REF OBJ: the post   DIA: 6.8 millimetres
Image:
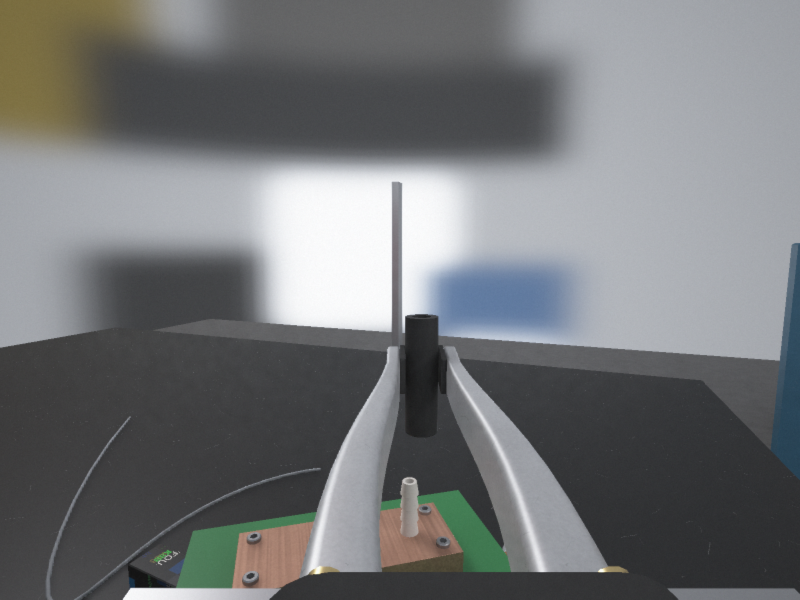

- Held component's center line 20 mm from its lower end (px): [421, 380]
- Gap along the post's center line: 15.8 mm
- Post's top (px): [409, 481]
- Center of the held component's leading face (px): [421, 431]
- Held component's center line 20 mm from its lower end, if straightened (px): [421, 380]
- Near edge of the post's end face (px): [409, 484]
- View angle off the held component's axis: 67°
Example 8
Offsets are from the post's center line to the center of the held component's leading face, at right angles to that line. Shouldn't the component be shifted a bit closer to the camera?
Yes
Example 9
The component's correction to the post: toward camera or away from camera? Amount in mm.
Toward camera, 8.2 mm.
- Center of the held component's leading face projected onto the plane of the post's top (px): [421, 470]
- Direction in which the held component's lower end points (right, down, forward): [0.00, 0.99, 0.11]
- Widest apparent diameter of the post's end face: 14 px
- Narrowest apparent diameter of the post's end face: 7 px
